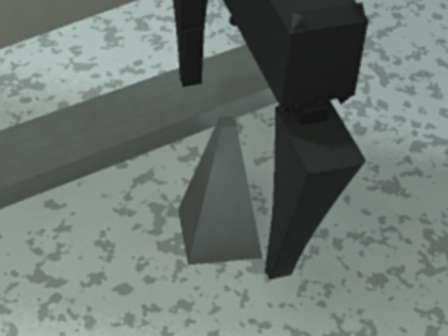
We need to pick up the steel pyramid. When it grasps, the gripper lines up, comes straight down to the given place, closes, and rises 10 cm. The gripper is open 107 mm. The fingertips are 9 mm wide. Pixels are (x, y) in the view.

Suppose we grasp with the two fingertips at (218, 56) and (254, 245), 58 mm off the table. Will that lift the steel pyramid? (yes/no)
yes
